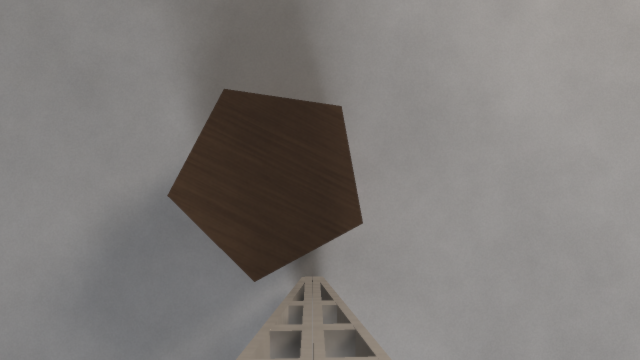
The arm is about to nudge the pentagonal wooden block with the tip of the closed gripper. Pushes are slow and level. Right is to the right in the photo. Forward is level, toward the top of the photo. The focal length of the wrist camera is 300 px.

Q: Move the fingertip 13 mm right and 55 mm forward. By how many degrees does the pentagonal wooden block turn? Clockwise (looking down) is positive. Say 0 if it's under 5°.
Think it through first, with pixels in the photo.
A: The push goes from [312, 296] to [344, 161].
In the photo, it goes mostly up.
The center of mass is at [277, 181]. Projected to the push's height, it's at [281, 183].
The push's line passes right of the center of mass.
Pushing up, right of the center of mass, turns it counterclockwise.
Answer: -37

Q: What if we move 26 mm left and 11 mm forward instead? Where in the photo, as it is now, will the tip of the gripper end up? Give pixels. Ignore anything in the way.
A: [249, 270]
